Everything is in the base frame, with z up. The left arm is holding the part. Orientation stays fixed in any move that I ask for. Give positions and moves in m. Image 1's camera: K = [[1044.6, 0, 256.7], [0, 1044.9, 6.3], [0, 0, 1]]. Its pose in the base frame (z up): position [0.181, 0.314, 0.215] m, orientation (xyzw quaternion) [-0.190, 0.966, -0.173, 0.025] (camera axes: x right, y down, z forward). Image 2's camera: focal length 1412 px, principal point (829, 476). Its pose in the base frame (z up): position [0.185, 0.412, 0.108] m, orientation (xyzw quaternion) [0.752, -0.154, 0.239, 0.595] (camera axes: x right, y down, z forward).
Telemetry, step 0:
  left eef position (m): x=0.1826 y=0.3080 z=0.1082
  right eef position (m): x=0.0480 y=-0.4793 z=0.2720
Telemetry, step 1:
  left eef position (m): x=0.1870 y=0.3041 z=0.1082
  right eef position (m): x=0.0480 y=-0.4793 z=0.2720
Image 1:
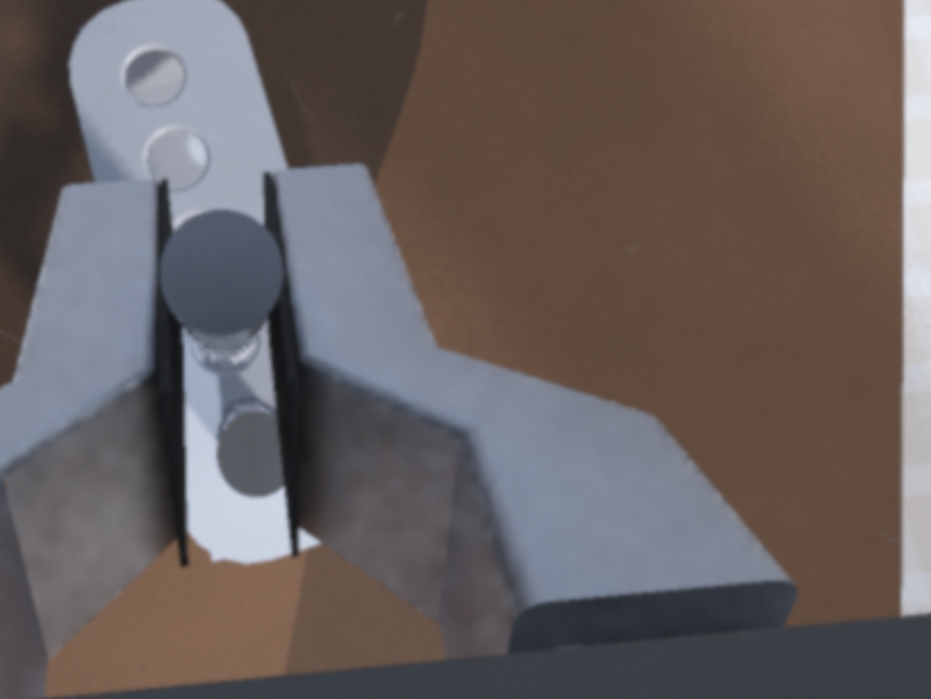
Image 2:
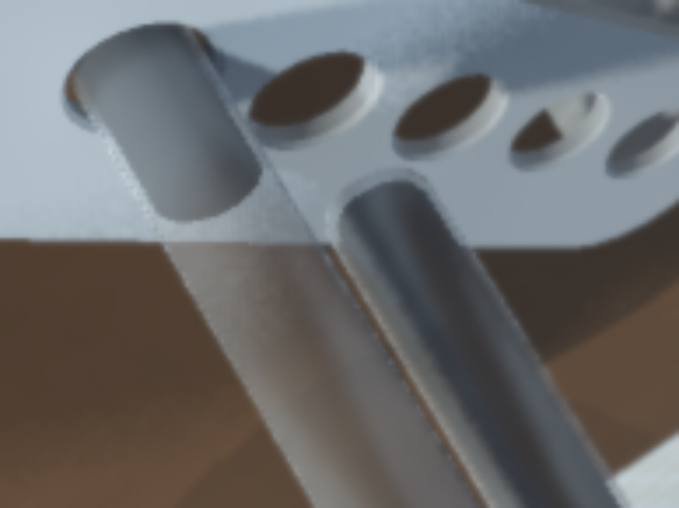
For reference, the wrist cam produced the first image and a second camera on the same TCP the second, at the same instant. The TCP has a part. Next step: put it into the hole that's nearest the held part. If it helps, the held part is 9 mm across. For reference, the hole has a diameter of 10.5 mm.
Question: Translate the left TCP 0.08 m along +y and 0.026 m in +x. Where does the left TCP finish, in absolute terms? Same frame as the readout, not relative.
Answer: x=0.2130 y=0.3841 z=0.1082
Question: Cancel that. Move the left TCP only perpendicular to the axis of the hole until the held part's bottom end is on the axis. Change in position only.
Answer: x=0.0002 y=0.0002 z=0.0000
